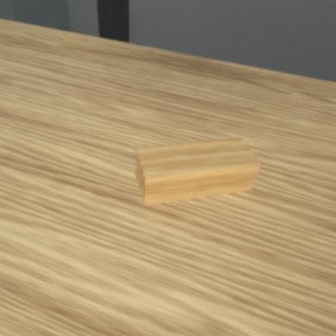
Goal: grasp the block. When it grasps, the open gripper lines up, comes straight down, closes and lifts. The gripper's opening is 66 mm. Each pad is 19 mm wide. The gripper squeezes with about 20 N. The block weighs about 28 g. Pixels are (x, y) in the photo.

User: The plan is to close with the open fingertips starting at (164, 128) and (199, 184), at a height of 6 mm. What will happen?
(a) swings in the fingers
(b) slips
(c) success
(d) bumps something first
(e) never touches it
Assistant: d
